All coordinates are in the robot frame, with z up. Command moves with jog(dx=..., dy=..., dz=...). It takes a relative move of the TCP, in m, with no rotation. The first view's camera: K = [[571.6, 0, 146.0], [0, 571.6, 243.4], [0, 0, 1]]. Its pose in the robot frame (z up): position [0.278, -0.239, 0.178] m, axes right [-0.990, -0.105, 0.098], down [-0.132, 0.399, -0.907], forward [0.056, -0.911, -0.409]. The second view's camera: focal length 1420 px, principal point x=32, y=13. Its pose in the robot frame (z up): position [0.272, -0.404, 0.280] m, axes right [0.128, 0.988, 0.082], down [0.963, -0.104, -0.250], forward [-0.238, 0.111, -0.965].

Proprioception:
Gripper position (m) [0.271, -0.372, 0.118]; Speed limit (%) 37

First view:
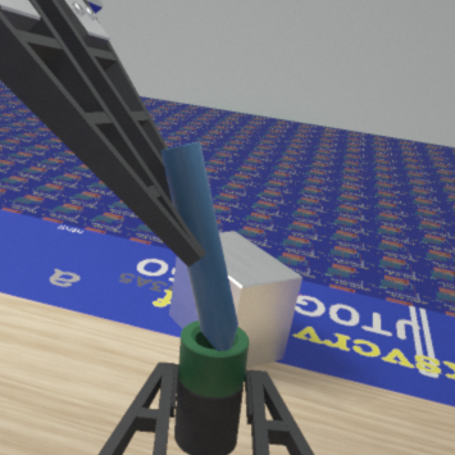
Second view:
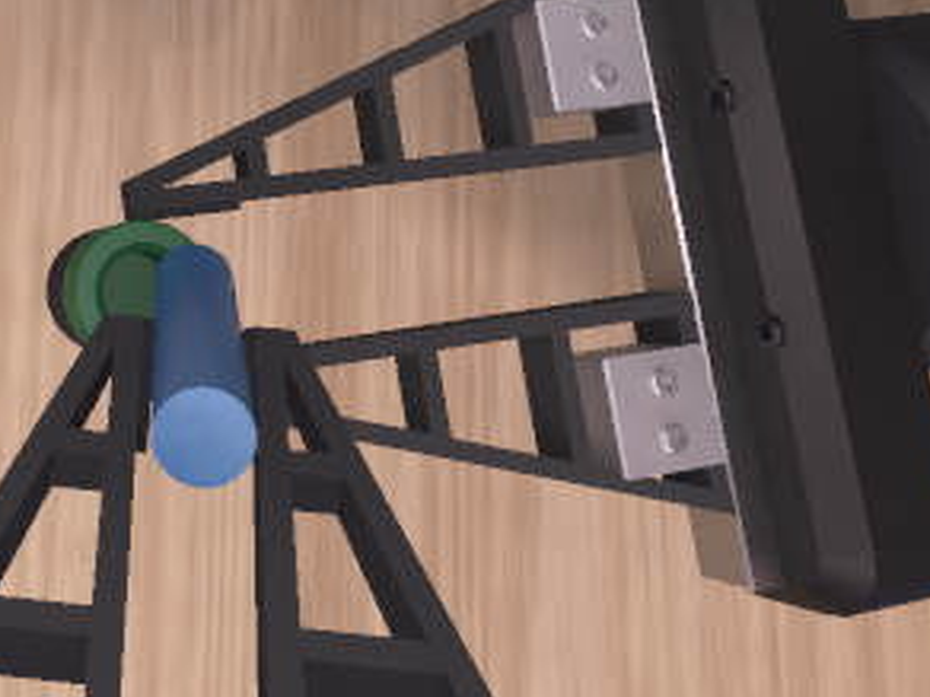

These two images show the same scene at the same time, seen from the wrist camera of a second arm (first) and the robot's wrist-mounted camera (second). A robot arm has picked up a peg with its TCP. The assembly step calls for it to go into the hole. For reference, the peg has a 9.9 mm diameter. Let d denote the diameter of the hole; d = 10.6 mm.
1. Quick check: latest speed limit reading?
37%
